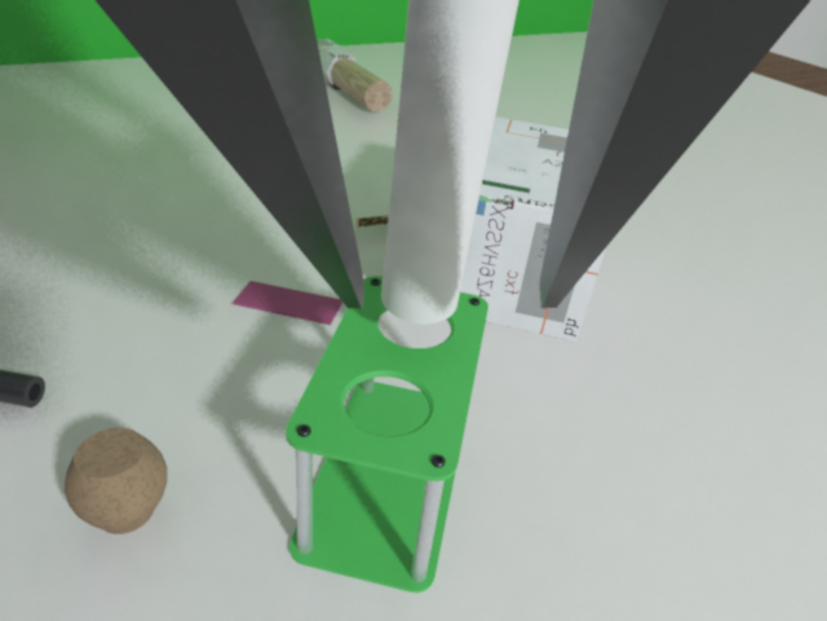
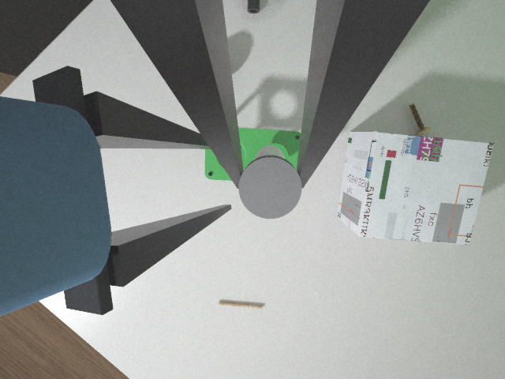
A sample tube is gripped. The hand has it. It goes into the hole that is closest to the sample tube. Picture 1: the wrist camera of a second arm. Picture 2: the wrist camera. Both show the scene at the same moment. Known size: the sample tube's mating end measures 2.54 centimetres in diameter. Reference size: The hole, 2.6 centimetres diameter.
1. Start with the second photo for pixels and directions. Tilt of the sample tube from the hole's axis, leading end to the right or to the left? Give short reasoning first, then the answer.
Leading end at (269, 159)
50 mm back along its center line: (269, 167)
If it were straight, that would be at (276, 165)
The difference has a component of 6.9 px to the left
At about 1.37 px/mm, that's 6.9 / 1.37 = 5.0 mm
Its tail end leans asin(5.0 / 50) = 6° that way, so its leading end points to the right
Answer: right

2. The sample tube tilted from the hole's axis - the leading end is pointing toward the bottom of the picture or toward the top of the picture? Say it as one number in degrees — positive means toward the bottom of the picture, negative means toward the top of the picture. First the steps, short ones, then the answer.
Leading end at (269, 159)
50 mm back along its center line: (269, 167)
If it were straight, that would be at (276, 165)
The difference has a component of 1.8 px toward the bottom of the picture
At about 1.37 px/mm, that's 1.8 / 1.37 = 1.3 mm
Its tail end leans asin(1.3 / 50) = 1° that way, so its leading end points toward the top of the picture
Answer: -1

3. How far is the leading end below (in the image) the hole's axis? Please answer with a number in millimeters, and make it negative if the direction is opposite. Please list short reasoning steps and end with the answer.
Leading end at (269, 159), hole at (275, 157)
Gap along the axis ≈ 14.5 mm
Pushed straight in, it lands at (268, 158)
Its miss has a component of 1.0 px toward the bottom of the picture
Scale that way ≈ 1.06 px/mm
Offset = 1.0 / 1.06 = 0.9 mm
Answer: 0.9

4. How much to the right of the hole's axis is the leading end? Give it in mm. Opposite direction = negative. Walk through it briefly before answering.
Leading end at (269, 159), hole at (275, 157)
Gap along the axis ≈ 14.5 mm
Pushed straight in, it lands at (268, 158)
Its miss has a component of 6.8 px to the left
Scale that way ≈ 1.05 px/mm
Offset = 6.8 / 1.05 = 6.5 mm
Answer: -6.5
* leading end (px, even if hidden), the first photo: (419, 299)
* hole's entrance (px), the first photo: (414, 322)
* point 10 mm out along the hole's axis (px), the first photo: (417, 299)
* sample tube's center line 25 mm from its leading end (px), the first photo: (428, 238)
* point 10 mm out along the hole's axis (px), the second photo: (276, 158)
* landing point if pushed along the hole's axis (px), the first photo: (414, 334)
